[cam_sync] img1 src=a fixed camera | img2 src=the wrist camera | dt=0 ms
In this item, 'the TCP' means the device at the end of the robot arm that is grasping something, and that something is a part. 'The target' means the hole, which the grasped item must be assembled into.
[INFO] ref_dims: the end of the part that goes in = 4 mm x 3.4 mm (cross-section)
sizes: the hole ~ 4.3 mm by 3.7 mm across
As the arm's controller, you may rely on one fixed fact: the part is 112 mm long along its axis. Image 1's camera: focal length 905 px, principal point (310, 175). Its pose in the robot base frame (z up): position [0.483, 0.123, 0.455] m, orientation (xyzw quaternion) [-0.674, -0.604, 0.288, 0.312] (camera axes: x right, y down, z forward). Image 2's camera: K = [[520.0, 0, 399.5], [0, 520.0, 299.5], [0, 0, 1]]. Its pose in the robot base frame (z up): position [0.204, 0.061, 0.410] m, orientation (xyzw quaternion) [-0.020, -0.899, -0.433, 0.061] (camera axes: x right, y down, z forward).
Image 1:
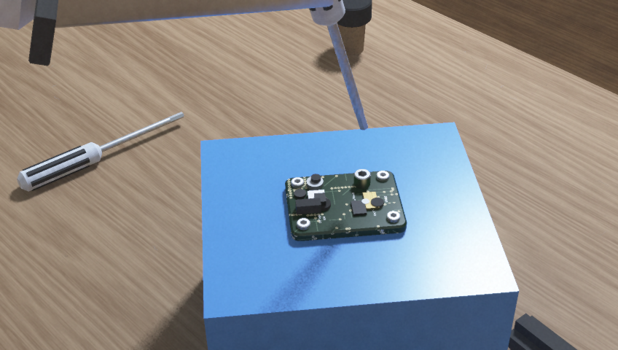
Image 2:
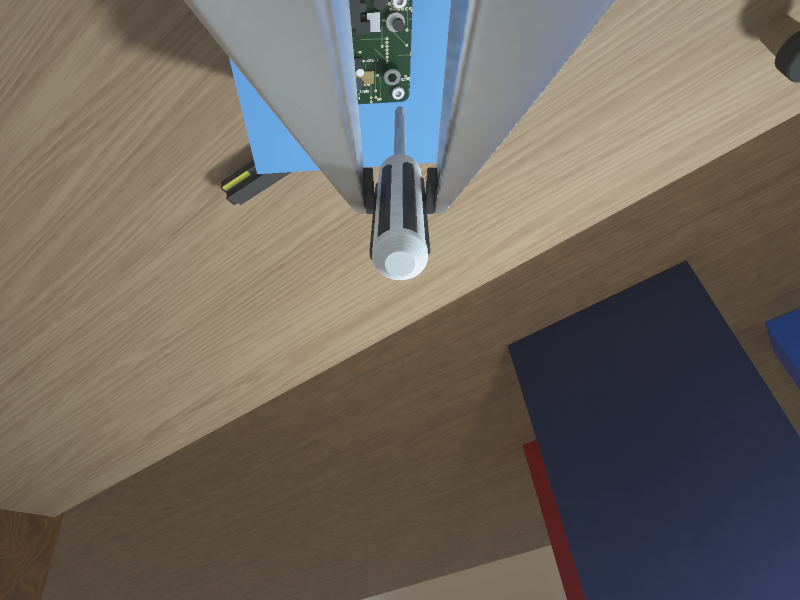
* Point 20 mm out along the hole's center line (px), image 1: (363, 137)
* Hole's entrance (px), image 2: (392, 77)
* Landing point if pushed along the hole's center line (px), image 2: (392, 77)
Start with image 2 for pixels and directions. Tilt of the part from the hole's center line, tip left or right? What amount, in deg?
Right, 4 degrees
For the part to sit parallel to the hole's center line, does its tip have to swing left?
Yes
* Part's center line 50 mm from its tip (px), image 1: (336, 39)
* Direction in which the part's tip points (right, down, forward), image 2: [0.00, -0.60, 0.80]
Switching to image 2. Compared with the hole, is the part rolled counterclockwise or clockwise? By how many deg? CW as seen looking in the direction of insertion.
0 degrees
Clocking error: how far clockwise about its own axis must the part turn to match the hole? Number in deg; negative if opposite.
0
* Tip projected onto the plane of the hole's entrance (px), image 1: (362, 173)
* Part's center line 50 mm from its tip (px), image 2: (399, 158)
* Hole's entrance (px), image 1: (362, 173)
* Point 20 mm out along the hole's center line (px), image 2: (398, 103)
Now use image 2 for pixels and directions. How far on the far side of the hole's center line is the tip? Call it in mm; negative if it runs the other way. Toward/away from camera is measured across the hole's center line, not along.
0.1
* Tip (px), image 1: (364, 127)
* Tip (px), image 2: (399, 110)
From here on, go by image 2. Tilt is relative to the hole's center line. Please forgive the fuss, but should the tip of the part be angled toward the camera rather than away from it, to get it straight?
Yes
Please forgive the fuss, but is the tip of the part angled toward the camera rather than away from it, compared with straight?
No
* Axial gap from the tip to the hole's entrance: 25.4 mm
